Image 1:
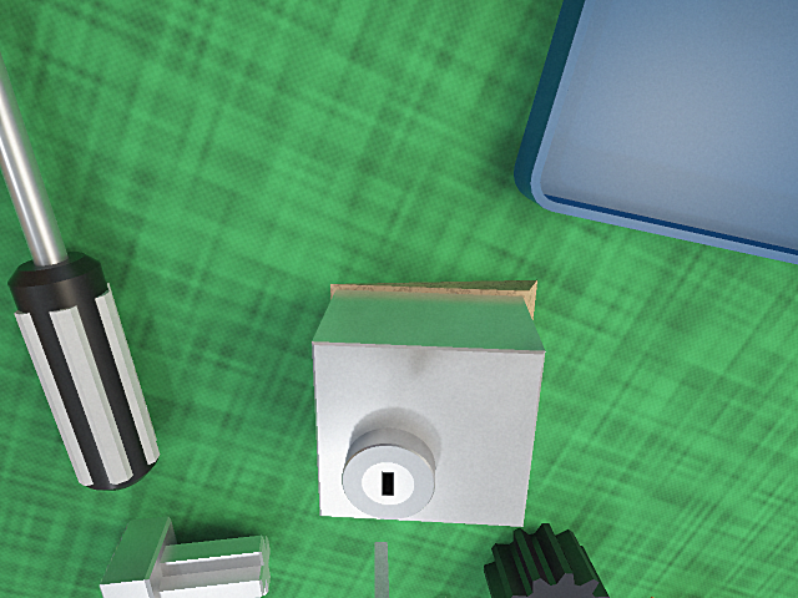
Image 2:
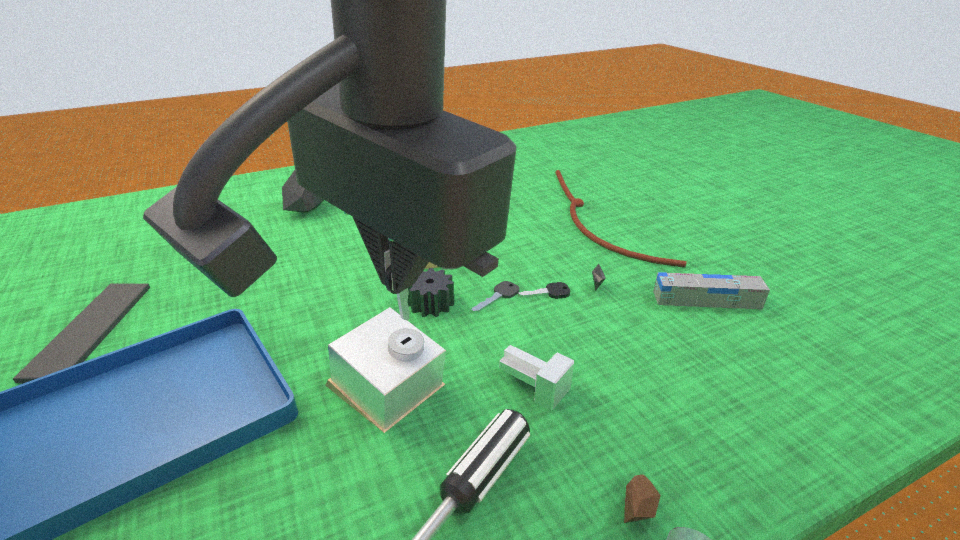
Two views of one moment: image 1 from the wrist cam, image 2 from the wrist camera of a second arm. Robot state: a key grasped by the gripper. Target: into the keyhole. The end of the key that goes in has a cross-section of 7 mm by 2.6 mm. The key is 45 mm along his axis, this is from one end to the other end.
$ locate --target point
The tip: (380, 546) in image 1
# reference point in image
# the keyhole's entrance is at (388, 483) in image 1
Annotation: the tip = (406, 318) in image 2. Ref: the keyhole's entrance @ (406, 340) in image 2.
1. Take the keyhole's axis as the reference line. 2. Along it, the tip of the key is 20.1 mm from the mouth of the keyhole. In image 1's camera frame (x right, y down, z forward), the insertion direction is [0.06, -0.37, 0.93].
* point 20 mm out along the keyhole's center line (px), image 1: (381, 546)
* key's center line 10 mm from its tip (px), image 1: (381, 581)
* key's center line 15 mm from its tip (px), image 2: (403, 301)
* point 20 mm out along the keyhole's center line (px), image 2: (407, 318)
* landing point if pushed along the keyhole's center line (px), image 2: (405, 340)
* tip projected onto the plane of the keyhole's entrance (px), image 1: (388, 483)
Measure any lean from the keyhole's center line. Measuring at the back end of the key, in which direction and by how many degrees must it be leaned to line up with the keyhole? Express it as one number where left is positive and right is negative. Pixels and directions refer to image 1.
+5°
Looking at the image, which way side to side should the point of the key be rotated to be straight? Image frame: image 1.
Right
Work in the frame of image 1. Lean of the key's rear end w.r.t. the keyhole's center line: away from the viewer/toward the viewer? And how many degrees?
6° toward
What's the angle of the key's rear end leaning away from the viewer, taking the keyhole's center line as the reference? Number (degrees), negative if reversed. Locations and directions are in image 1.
-6
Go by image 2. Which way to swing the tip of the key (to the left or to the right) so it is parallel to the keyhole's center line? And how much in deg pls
8° left
